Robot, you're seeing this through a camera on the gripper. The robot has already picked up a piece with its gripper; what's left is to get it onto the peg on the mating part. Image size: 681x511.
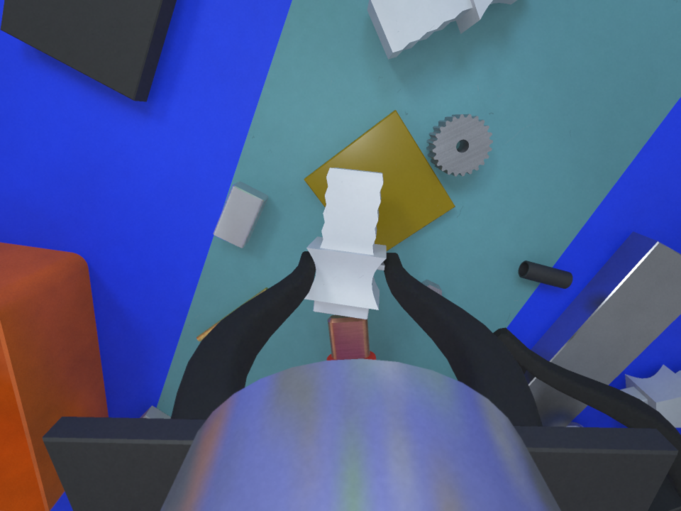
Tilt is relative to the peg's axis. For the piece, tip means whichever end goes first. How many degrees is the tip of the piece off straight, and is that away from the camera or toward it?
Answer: 5.9°, toward the camera

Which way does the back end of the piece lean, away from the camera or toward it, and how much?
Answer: Away from the camera, 5.9 degrees.

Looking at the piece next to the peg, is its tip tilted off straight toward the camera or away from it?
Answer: Its tip is tilted off toward the camera.

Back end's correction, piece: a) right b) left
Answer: b

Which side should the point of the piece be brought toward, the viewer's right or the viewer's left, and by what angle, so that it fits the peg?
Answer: The viewer's right, 11.2°

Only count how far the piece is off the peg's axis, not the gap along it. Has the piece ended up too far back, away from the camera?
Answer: No

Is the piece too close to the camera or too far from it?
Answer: Too close

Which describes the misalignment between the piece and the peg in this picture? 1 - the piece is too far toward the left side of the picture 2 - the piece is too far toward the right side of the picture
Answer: 1

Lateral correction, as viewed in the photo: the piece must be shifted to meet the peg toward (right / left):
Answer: Right

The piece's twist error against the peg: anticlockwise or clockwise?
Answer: The twist error is clockwise.

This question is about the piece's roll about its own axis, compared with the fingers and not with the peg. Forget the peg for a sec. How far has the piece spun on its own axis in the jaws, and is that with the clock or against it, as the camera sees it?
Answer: 6.5 degrees with the clock

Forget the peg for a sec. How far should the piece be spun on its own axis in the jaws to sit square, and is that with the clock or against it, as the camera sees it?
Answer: 6.5 degrees against the clock

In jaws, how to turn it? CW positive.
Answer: -6.5°
